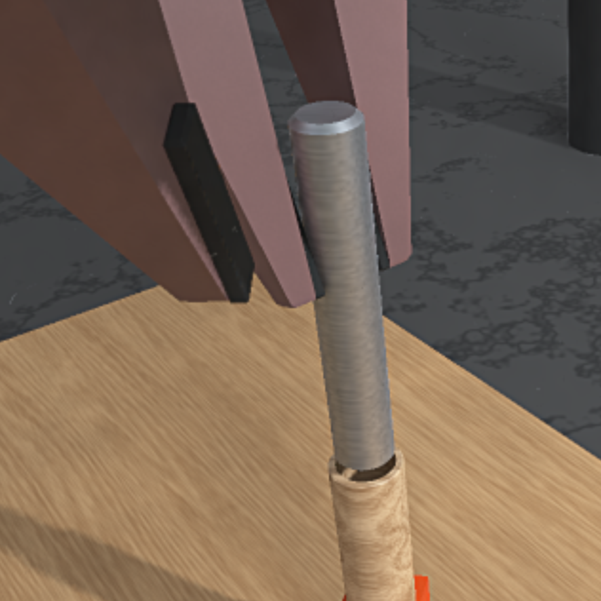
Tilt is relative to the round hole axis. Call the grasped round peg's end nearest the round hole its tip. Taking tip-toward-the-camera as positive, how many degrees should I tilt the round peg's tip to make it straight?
2 degrees
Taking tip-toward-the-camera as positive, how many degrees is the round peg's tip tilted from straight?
-2 degrees
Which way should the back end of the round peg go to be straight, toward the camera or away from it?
Away from the camera, by 2°.
